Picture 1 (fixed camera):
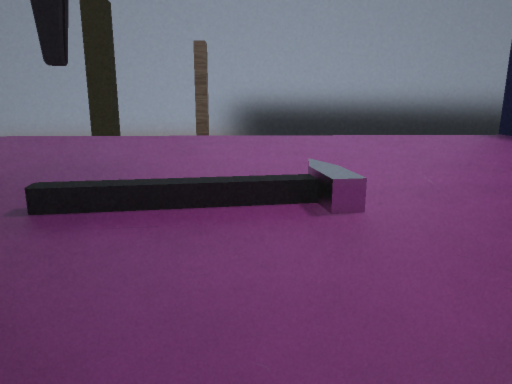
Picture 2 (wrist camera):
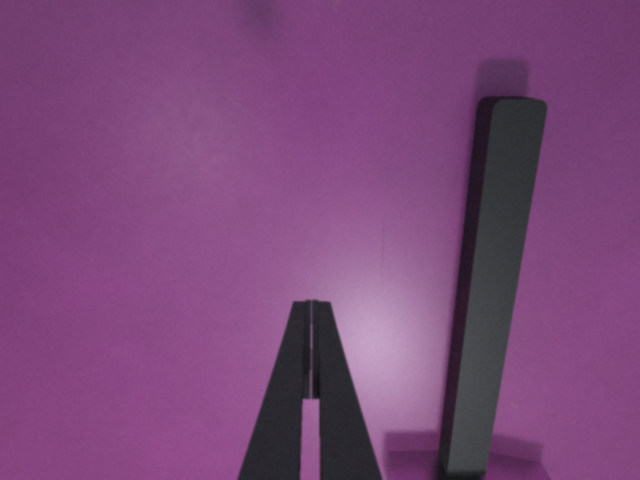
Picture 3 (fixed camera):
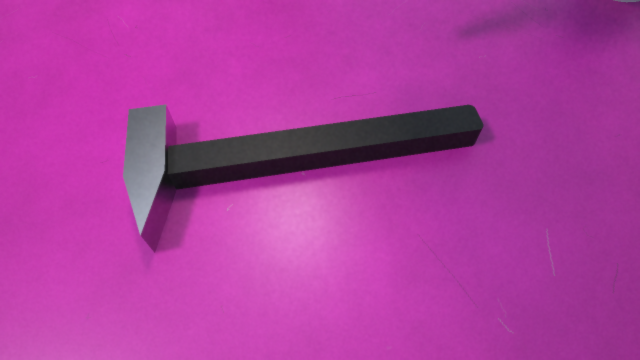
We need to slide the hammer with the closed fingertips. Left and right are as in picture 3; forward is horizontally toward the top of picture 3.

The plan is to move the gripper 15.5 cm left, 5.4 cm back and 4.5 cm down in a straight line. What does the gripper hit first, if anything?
Nothing
